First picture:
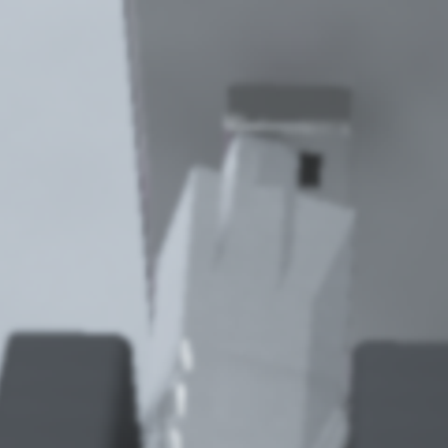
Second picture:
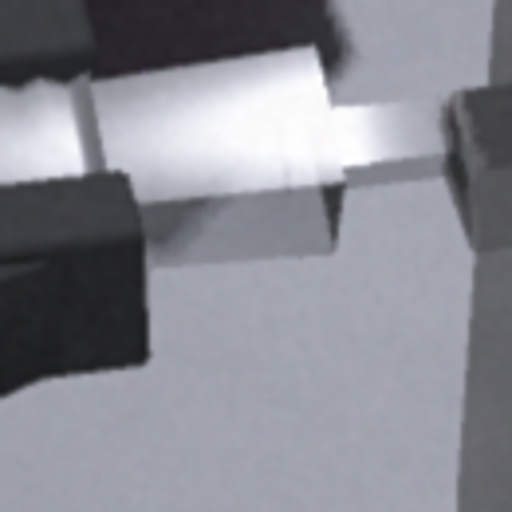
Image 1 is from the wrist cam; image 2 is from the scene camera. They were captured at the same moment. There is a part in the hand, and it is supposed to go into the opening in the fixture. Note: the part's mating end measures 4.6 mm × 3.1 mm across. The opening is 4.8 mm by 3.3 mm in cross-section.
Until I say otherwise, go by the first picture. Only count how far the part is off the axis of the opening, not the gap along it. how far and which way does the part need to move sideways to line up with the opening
2.0 mm right
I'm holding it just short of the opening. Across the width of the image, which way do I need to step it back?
To the right.
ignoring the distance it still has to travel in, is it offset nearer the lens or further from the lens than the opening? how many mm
nearer the lens, 1.6 mm
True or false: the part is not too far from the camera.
True
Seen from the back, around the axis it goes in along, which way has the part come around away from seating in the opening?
Clockwise
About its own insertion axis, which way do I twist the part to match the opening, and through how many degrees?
Counterclockwise, through 18 degrees.
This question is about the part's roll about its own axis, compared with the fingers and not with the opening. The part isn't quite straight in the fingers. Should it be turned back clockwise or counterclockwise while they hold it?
It should be turned back counterclockwise, 18 degrees.
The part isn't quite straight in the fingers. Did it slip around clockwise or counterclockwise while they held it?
It slipped around clockwise, 18 degrees.
